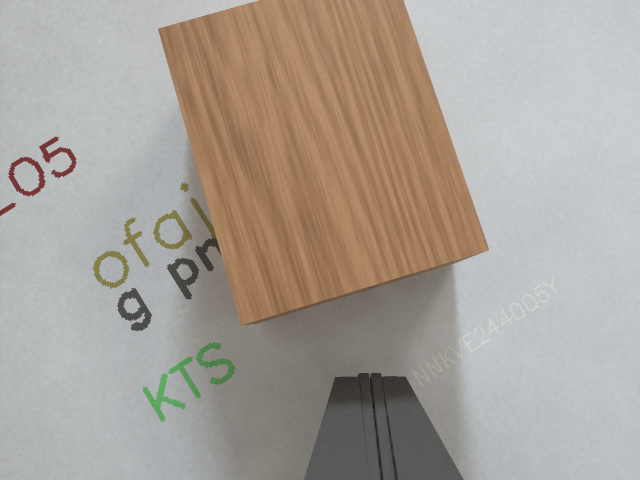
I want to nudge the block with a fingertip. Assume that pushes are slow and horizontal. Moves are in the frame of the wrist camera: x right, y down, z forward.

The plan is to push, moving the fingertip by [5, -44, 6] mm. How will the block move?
It slides, and turns counterclockwise by about 20° (seen from above).
